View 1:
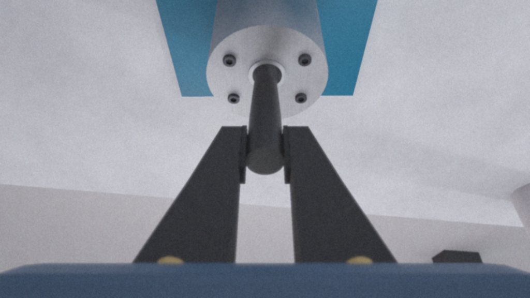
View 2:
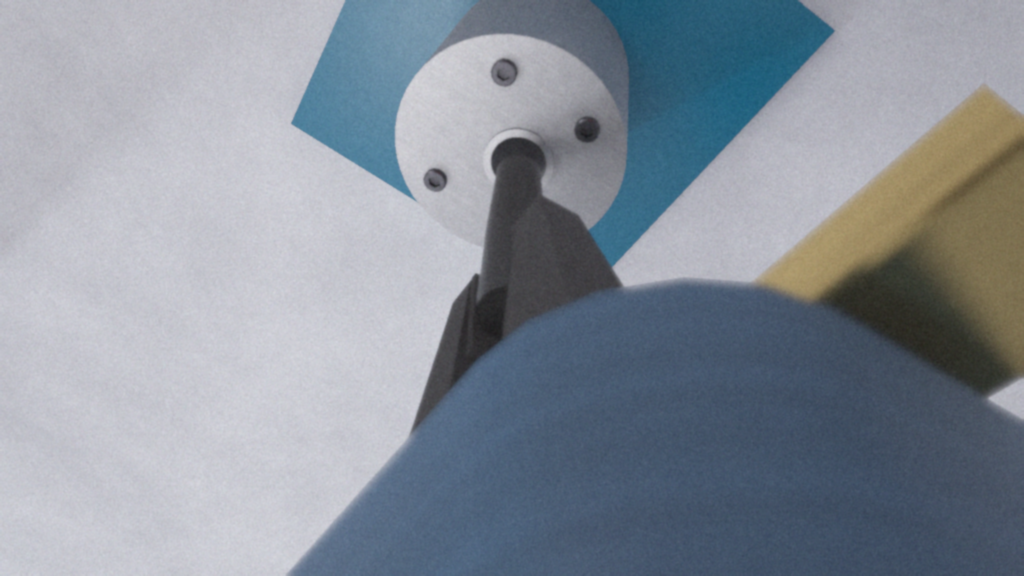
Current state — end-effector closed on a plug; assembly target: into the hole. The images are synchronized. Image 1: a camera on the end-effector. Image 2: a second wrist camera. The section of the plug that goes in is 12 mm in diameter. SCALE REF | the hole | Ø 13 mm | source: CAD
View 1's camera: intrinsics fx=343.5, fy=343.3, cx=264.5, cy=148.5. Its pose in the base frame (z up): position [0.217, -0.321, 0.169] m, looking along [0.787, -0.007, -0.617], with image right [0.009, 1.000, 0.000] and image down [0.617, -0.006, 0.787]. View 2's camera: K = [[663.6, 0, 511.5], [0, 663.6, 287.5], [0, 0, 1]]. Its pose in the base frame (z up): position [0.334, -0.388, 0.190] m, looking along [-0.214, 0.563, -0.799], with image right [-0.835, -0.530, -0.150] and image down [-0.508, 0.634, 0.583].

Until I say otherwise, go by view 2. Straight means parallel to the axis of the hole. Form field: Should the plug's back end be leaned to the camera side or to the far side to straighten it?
The back end should be leaned 2° to the camera side.
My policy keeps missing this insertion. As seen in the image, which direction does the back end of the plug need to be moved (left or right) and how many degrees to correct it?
Left, 8 degrees
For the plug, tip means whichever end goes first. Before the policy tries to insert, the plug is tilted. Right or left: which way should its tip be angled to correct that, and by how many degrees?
Right, 8 degrees
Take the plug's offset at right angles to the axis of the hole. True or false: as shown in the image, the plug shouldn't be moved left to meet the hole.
False
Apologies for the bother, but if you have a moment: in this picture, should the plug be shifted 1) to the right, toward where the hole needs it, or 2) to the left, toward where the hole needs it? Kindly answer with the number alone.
2
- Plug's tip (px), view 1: x=265, y=84
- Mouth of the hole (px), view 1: x=267, y=75
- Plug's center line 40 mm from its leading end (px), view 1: x=265, y=150
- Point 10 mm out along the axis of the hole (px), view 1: x=267, y=91
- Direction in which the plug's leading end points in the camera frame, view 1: [0.01, -0.69, 0.72]
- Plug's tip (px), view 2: x=518, y=174
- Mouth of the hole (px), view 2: x=518, y=163
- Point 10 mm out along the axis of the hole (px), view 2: x=511, y=183
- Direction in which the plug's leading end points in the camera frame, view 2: [0.03, -0.65, 0.76]
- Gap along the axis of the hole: 6.1 mm
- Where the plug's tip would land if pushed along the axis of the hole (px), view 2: x=522, y=162
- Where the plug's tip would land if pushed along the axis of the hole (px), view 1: x=265, y=74
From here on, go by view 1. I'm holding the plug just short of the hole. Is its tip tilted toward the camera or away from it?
Away from the camera.
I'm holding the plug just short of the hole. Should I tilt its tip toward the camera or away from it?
Toward the camera.
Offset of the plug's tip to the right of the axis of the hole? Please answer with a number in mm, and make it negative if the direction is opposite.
-0.7
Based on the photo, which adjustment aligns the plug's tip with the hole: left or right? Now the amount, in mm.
Right, 0.7 mm
